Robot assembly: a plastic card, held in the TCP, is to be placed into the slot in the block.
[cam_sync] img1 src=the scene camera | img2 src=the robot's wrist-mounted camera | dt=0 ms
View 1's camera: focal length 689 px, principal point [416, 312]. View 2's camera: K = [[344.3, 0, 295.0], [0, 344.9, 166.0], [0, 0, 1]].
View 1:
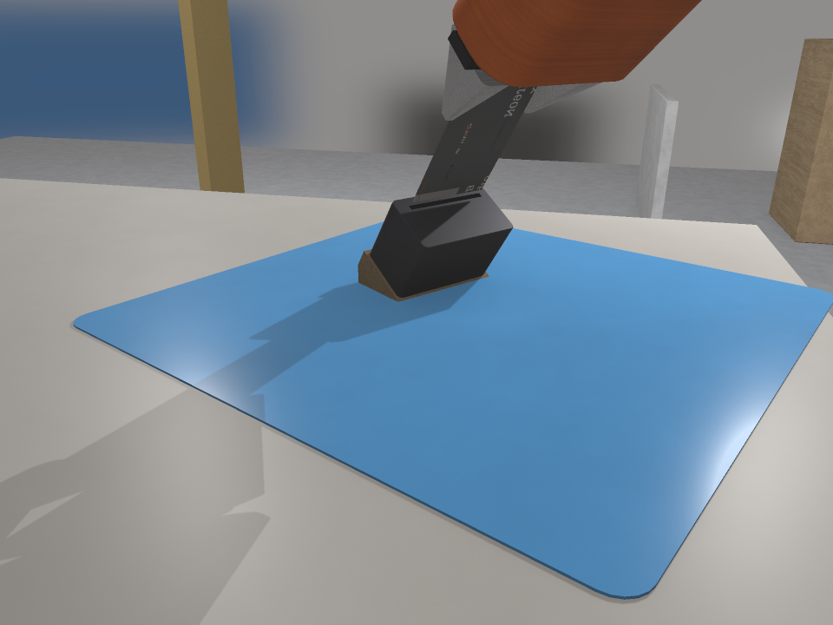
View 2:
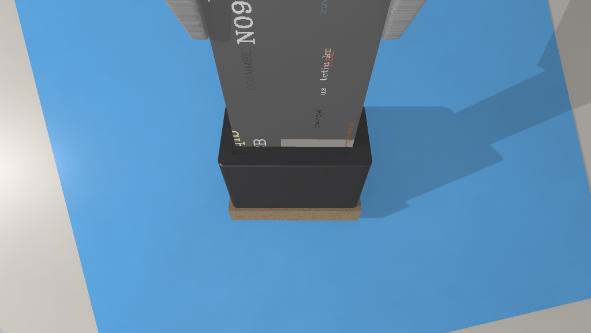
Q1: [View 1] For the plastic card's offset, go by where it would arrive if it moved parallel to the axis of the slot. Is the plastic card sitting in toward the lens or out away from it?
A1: in
